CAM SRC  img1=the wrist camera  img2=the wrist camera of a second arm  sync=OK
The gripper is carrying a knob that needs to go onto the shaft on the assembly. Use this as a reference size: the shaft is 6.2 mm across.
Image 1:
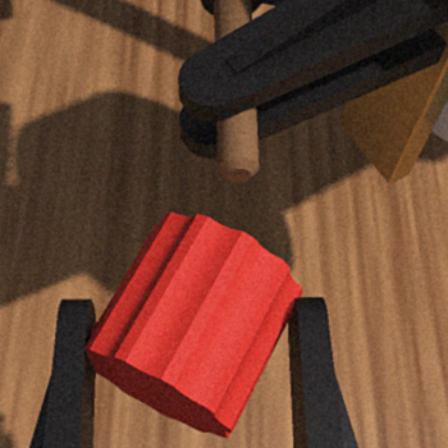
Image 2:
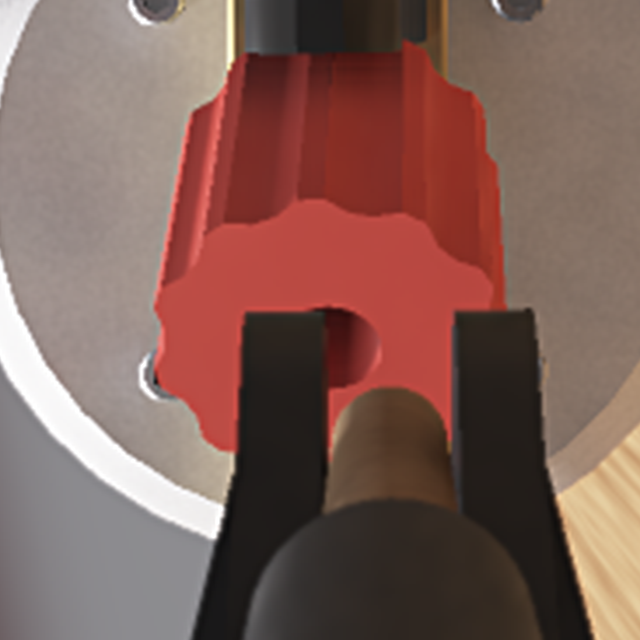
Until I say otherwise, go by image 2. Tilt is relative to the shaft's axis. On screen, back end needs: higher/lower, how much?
Lower, 28°

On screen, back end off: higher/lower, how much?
Higher, 28°

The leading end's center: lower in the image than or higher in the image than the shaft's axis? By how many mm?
Higher, 2 mm

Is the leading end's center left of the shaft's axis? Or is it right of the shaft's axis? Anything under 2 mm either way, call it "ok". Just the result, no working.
Left

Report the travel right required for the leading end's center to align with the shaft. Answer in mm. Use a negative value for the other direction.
4
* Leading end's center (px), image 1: [227, 262]
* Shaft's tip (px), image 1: [238, 175]
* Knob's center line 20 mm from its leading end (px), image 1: [157, 389]
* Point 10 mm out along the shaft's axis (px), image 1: [240, 235]
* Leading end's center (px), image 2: [329, 348]
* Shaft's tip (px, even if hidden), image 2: [390, 437]
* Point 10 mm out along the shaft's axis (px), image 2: [389, 401]
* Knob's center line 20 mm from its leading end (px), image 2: [339, 173]
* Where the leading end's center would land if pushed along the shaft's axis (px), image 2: [321, 398]
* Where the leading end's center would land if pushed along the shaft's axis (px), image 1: [224, 162]

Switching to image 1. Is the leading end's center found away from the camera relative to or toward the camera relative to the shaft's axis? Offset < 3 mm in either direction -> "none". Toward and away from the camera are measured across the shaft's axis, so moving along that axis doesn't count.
Toward

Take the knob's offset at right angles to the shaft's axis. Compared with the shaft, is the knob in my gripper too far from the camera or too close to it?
It's too close to the camera.
